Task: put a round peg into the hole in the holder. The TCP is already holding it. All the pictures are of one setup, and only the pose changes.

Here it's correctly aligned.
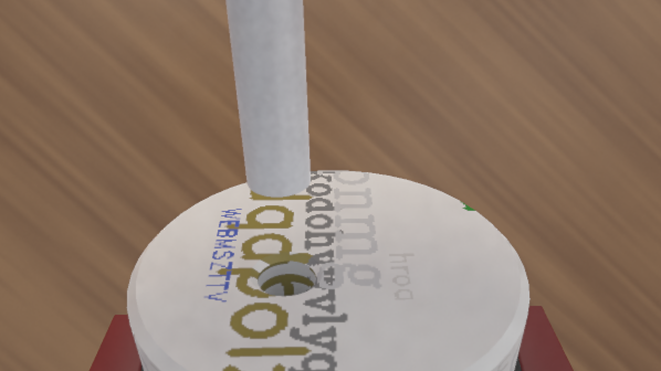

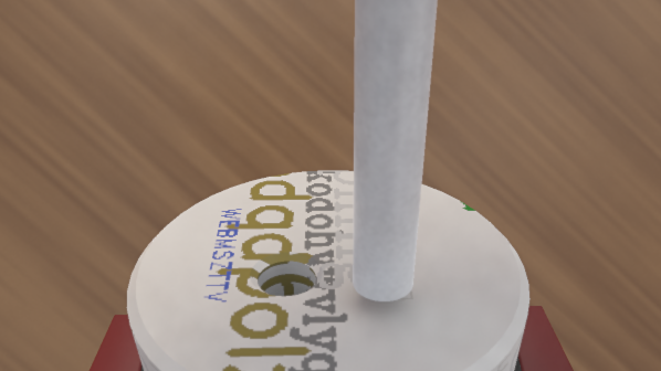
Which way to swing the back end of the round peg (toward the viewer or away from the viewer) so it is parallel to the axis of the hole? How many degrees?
0 deg

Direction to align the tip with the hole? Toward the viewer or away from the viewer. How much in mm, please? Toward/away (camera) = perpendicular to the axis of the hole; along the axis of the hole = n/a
6 mm away

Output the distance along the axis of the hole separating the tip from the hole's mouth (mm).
3

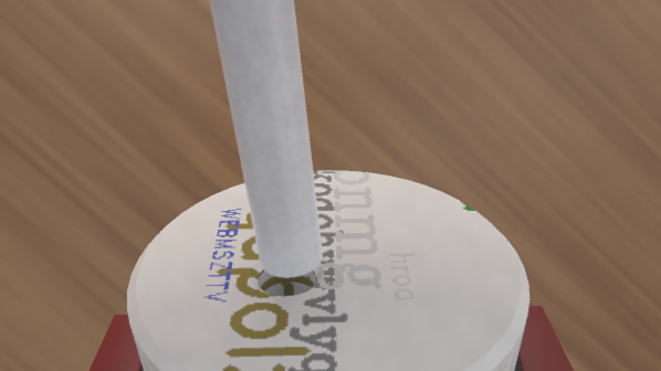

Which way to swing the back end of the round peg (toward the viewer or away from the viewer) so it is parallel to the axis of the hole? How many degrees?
1 deg toward

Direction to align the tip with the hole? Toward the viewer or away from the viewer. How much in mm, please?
5 mm away

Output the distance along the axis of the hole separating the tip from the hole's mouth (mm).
6
